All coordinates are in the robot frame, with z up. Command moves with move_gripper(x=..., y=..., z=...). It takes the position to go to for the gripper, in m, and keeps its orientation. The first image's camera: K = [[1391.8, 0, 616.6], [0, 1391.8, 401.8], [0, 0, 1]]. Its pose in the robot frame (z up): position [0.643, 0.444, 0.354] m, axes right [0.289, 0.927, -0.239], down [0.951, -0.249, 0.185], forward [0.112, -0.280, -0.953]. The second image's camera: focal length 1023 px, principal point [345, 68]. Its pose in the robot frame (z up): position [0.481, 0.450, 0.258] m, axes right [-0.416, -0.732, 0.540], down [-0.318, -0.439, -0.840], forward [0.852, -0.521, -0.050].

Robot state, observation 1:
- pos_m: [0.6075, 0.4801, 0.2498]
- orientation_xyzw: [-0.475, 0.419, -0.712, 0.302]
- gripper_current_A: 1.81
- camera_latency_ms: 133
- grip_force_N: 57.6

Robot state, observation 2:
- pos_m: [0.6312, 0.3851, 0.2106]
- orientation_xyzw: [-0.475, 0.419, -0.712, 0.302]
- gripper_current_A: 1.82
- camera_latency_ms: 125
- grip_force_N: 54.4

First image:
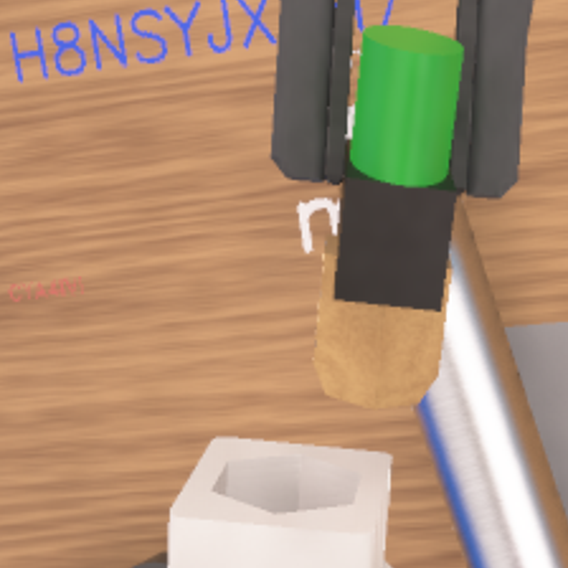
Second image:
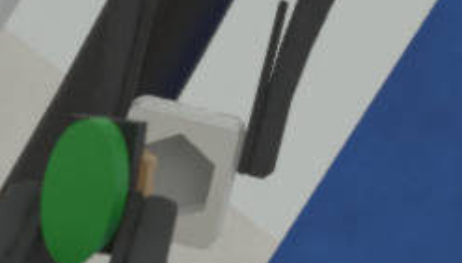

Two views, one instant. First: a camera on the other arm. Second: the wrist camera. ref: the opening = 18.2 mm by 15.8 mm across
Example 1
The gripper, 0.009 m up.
move_gripper(x=0.6312, y=0.3851, z=0.2196)

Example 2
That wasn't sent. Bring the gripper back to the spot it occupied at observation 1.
move_gripper(x=0.6075, y=0.4801, z=0.2498)

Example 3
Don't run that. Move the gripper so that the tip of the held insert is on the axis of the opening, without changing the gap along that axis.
move_gripper(x=0.6277, y=0.3775, z=0.2130)
